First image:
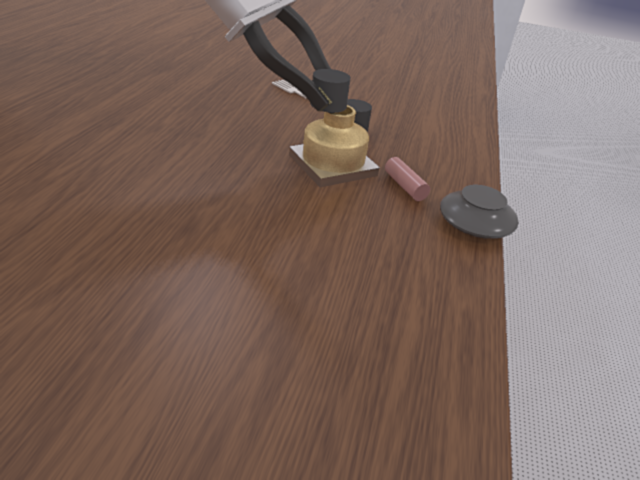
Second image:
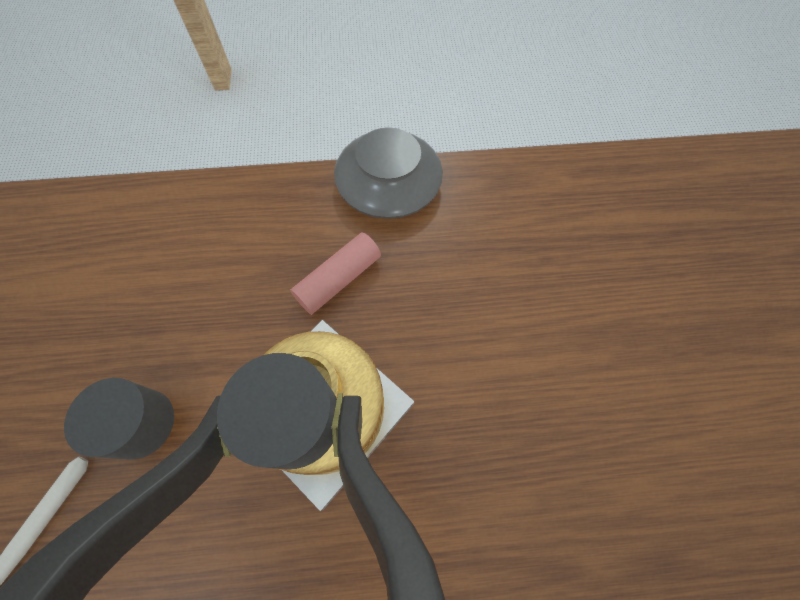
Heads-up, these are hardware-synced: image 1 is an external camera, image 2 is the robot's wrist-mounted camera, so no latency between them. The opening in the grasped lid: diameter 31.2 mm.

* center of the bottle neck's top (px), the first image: (340, 109)
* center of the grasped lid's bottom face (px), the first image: (328, 105)
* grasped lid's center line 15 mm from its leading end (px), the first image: (330, 90)
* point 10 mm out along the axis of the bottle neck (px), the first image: (341, 99)
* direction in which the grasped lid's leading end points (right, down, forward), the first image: [-0.11, 0.80, 0.60]
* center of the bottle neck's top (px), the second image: (300, 386)
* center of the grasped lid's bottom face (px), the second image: (294, 419)
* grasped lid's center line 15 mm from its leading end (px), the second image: (284, 413)
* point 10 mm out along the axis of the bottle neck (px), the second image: (295, 380)
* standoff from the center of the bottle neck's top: 1.0 mm
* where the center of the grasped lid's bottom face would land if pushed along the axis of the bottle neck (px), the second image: (294, 419)
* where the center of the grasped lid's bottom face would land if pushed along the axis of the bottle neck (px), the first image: (328, 106)
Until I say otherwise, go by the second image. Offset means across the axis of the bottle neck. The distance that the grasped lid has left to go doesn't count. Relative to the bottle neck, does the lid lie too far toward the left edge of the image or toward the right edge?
It lies too far toward the left edge.
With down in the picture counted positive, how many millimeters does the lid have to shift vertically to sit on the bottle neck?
-12.8 mm
